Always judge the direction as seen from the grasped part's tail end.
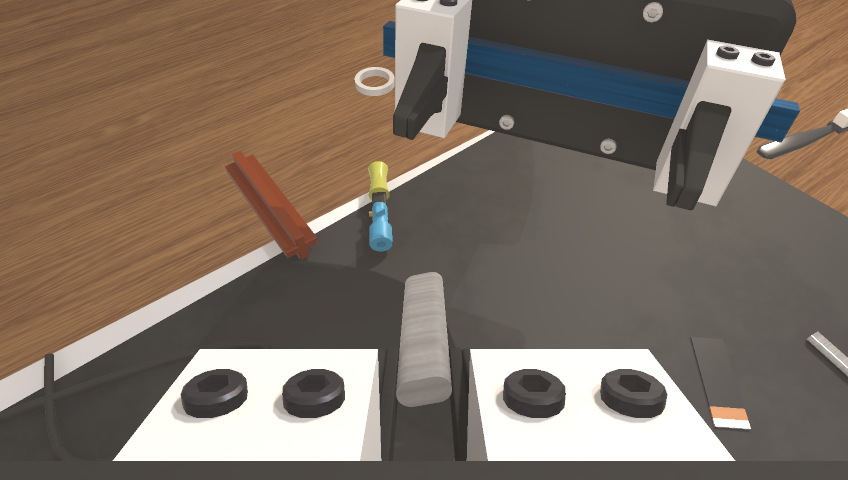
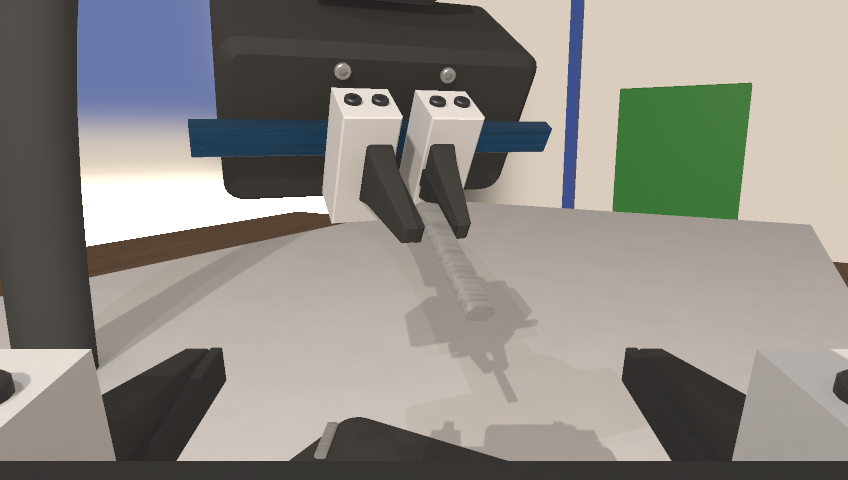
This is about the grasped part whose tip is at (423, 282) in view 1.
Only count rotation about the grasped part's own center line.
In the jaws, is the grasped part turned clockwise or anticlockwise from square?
anticlockwise

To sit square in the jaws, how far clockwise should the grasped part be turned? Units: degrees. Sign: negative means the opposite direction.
12
